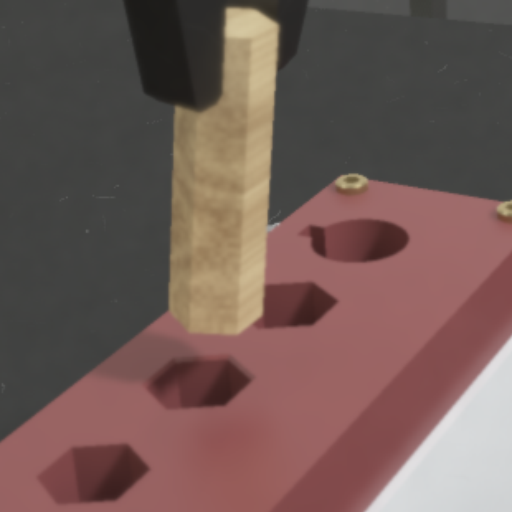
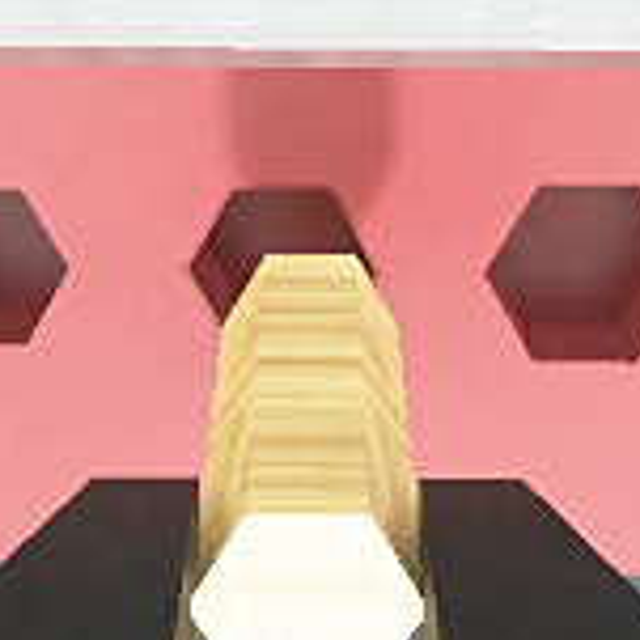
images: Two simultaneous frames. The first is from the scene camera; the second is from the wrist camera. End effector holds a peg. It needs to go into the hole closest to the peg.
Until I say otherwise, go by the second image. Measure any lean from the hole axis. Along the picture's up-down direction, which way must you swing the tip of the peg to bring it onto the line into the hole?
Downward
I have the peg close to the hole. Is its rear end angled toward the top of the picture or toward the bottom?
Bottom
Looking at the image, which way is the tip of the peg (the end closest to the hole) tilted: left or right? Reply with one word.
left
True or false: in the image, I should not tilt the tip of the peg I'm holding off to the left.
True
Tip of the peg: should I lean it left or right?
Right.
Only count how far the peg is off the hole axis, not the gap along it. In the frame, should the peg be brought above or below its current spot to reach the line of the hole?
Above
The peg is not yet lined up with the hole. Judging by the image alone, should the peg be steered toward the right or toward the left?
Toward the left
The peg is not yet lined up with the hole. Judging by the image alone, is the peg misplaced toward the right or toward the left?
Toward the right
